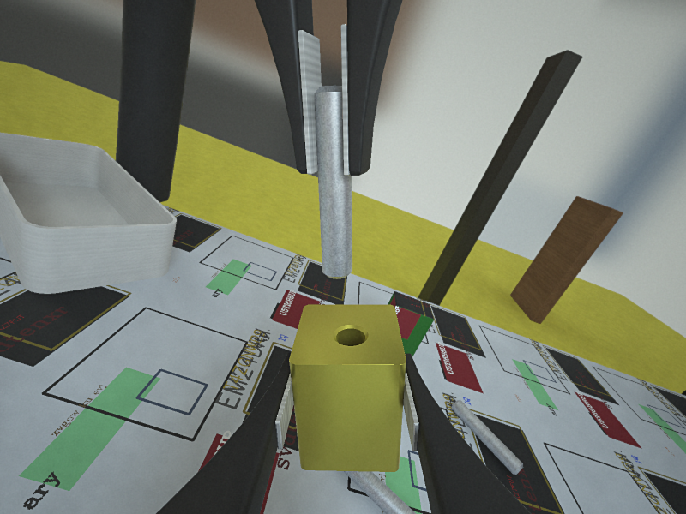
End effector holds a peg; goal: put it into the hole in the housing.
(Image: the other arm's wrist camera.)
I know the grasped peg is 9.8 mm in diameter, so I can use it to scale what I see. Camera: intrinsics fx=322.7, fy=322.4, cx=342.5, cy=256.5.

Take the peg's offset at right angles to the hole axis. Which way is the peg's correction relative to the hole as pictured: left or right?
Right
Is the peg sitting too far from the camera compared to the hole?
Yes
